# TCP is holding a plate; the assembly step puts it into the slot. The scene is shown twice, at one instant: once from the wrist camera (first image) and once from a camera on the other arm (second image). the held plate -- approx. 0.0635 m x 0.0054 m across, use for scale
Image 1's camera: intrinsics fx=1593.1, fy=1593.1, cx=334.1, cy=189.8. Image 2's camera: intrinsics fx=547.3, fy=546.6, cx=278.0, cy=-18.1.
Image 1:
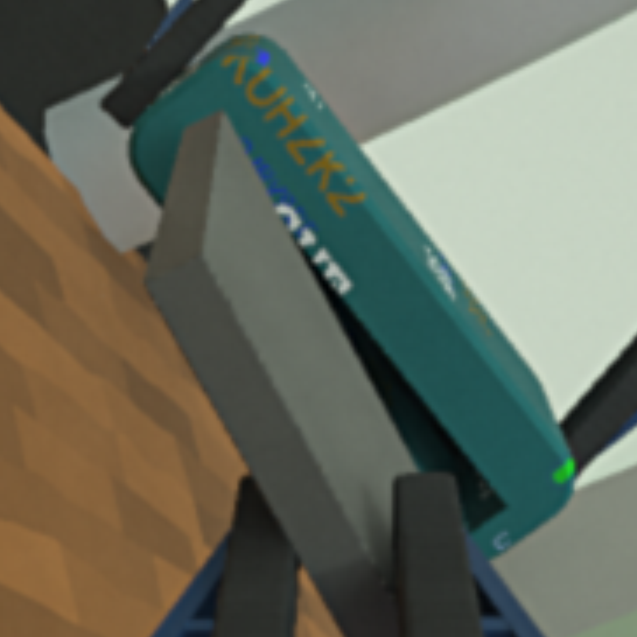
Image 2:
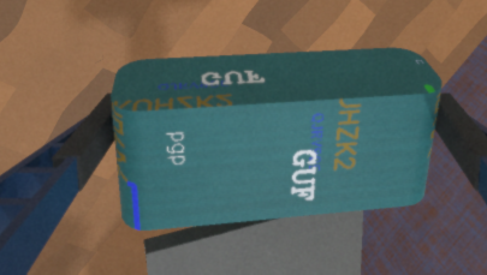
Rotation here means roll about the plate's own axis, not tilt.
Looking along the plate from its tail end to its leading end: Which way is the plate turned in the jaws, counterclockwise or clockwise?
Counterclockwise

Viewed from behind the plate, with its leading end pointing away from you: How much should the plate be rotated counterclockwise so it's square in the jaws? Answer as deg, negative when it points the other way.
-27

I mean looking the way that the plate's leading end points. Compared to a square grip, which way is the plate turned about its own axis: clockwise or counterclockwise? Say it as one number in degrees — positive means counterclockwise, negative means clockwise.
27

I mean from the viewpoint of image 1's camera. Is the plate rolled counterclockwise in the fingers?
Yes

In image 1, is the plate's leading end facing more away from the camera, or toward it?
Away
